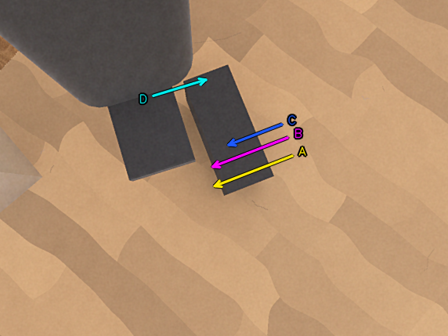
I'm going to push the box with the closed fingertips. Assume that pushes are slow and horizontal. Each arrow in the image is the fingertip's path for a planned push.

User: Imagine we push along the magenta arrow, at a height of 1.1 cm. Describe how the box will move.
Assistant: It slides, and turns clockwise by about 45° (seen from above).
